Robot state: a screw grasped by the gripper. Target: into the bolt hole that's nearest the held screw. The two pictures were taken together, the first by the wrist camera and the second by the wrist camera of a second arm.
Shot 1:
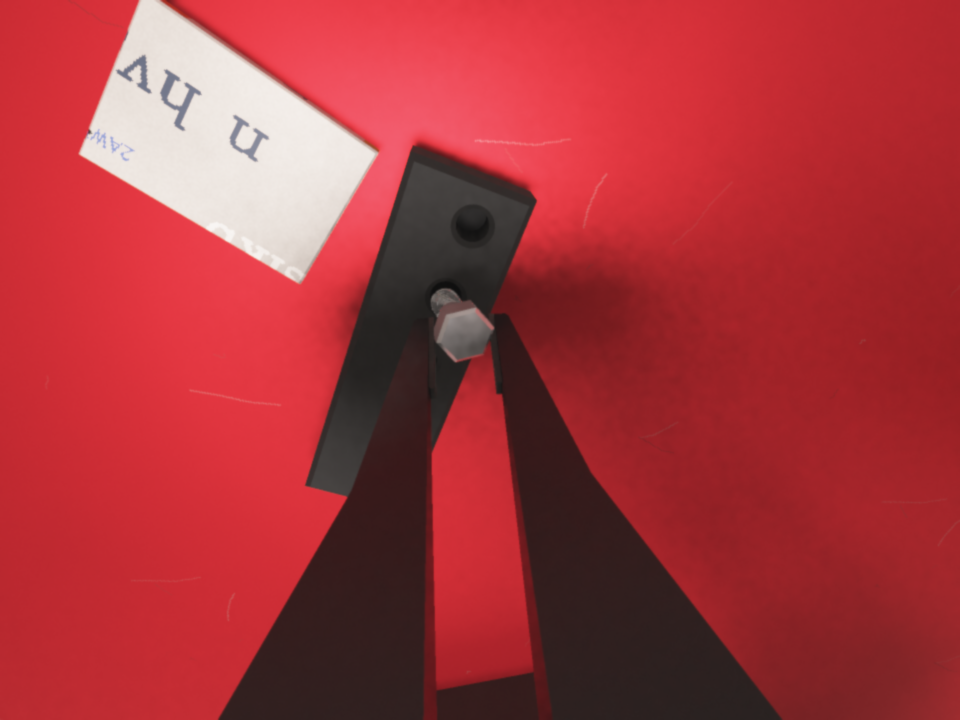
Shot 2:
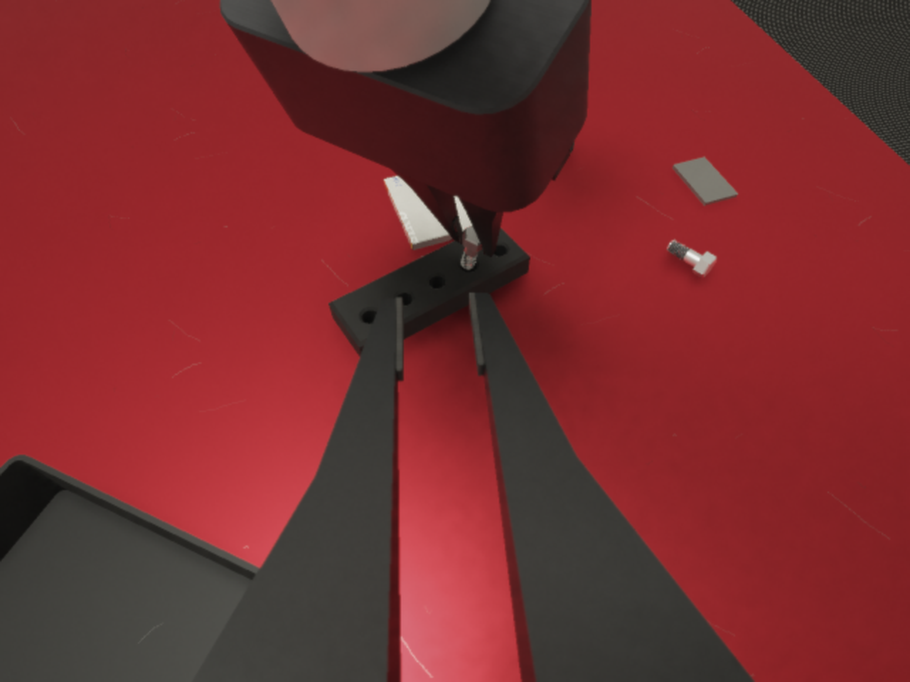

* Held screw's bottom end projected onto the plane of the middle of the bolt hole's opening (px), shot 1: (444, 300)
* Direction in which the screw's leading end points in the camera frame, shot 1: [-0.25, -0.40, 0.88]
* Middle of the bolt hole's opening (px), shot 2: (468, 264)
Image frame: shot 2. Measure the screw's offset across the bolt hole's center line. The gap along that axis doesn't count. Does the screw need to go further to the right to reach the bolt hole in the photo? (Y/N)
Y
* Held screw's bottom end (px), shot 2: (467, 263)
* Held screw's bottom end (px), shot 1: (444, 301)
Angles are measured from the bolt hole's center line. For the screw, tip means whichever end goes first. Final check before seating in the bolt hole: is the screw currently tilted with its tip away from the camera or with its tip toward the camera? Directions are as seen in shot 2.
It is tilted with its tip 5° away from the camera.
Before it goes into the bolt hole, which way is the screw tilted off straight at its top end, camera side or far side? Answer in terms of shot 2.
Camera side
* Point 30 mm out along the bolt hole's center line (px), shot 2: (469, 225)
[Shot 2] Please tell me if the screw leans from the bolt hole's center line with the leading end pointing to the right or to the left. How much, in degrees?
10 degrees left
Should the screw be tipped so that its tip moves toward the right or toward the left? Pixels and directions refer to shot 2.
Its tip should move toward the right.
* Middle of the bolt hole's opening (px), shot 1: (445, 298)
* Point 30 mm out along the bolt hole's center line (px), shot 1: (446, 343)
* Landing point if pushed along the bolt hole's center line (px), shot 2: (467, 264)
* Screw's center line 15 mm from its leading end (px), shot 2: (472, 247)
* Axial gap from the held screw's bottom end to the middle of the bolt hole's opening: 0.9 mm
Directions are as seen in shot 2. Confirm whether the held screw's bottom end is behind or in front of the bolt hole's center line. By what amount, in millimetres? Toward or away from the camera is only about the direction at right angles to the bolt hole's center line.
0.4 mm in front
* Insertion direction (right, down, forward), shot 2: [0.01, 0.57, 0.82]
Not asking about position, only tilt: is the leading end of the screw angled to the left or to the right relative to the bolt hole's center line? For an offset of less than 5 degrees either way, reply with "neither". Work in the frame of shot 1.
Left
